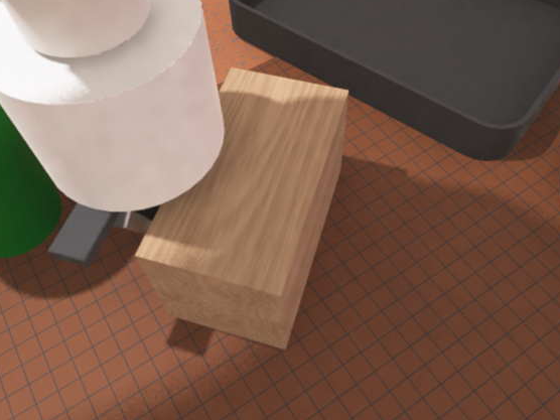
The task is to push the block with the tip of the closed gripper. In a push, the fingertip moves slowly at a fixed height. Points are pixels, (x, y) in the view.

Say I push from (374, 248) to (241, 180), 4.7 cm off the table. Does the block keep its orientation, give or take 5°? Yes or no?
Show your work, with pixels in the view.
In the view, it goes mostly left.
The center of mass is at (257, 204). Projected to the push's height, it's at (255, 188).
The push's line passes through the center of mass.
Pushing left, through the center of mass, slides it with almost no turn.
Answer: Yes
